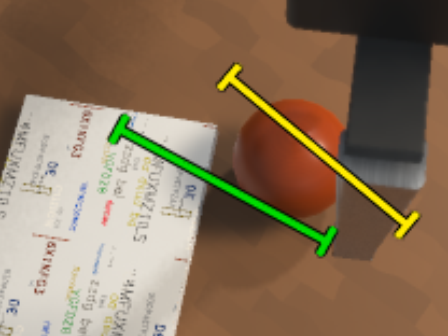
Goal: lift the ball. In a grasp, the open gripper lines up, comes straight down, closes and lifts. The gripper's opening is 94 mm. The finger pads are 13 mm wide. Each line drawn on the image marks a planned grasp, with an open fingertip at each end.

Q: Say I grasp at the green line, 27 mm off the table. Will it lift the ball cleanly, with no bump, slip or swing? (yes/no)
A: no
